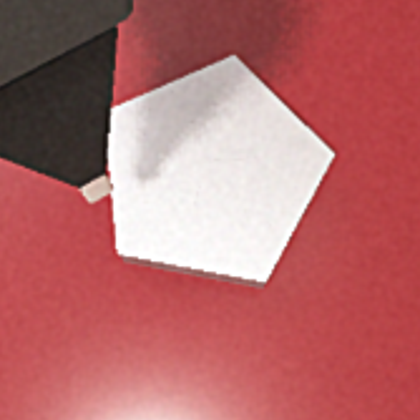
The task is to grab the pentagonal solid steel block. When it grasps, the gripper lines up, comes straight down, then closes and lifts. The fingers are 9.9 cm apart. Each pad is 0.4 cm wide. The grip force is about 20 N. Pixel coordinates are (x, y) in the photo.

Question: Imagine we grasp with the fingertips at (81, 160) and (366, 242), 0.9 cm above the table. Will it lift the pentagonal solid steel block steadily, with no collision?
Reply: Yes
